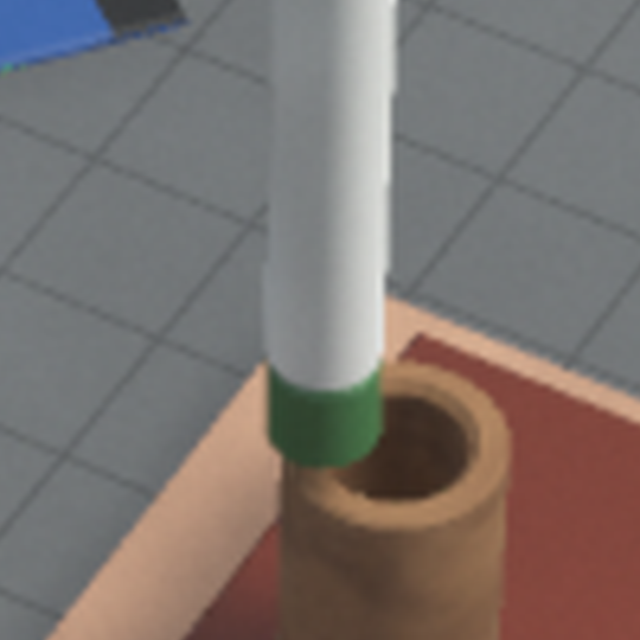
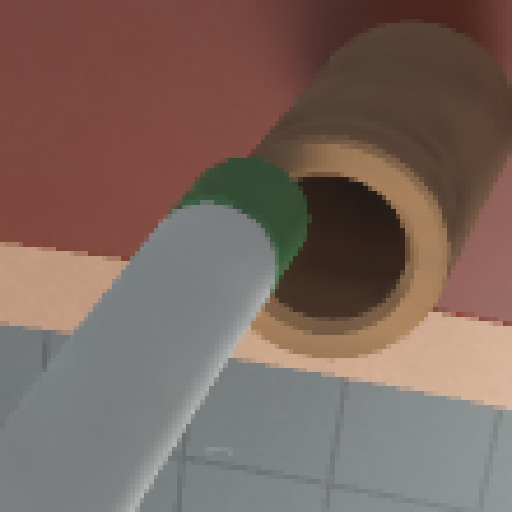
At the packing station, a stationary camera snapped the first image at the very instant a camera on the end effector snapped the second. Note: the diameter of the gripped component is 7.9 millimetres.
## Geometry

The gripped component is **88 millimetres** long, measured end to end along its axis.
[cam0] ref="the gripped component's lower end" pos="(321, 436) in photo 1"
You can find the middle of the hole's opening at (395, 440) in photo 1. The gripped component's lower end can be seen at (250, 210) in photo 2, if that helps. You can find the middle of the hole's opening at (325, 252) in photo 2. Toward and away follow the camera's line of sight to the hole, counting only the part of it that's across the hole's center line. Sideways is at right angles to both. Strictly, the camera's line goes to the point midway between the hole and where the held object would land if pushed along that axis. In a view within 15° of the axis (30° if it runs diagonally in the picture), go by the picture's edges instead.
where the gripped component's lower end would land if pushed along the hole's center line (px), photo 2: (263, 194)
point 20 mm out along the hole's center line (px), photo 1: (403, 236)
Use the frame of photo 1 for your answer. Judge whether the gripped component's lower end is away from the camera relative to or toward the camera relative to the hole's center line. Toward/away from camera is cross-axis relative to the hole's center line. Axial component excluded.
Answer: toward
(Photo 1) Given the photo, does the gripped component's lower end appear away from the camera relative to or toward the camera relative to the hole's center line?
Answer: toward
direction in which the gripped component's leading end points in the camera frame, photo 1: [0.00, 0.63, 0.78]
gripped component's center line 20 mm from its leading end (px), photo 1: (327, 230)
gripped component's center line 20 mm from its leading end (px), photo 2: (152, 346)
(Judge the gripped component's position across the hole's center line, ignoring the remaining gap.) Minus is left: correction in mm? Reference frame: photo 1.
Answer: 5 mm
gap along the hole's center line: 3 mm
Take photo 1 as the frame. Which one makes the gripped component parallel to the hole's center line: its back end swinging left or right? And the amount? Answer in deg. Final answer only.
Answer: 0°
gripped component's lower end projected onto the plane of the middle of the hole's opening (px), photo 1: (321, 465)
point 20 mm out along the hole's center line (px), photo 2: (241, 389)
